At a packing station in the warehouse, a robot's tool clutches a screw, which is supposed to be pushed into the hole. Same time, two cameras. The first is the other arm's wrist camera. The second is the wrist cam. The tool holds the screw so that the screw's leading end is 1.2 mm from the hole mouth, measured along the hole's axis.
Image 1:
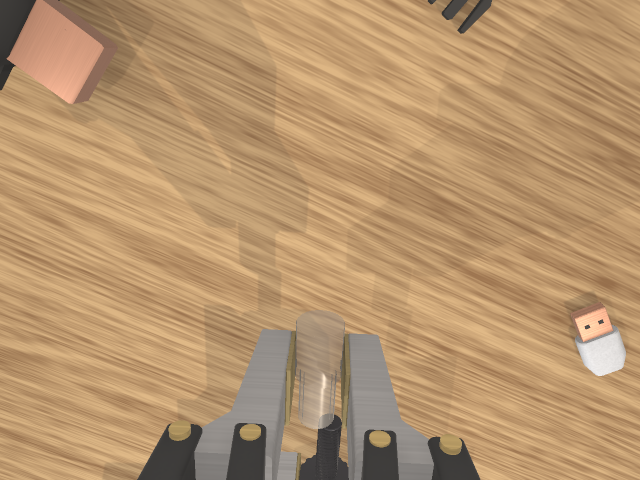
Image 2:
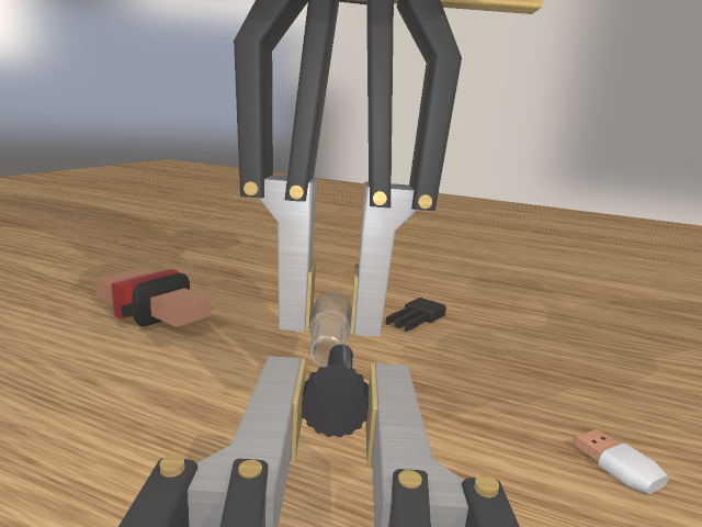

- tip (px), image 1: (330, 421)
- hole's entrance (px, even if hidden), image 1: (316, 416)
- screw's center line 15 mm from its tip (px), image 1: (327, 454)
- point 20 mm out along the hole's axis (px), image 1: (313, 460)
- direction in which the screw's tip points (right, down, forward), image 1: [0.06, -0.92, -0.39]
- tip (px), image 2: (341, 354)
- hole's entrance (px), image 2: (326, 352)
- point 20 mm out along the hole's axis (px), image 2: (322, 384)
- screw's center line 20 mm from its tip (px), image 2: (337, 385)
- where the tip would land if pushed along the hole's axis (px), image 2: (341, 352)
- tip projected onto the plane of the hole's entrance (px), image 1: (330, 418)

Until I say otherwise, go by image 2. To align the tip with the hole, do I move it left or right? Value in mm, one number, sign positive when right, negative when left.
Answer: -4.8

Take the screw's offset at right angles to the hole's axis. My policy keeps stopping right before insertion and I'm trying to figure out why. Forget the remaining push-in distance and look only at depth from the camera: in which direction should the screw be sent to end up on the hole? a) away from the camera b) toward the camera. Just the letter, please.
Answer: a

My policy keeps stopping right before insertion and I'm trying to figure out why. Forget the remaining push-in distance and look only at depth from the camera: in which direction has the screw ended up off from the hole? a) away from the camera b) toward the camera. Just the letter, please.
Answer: b
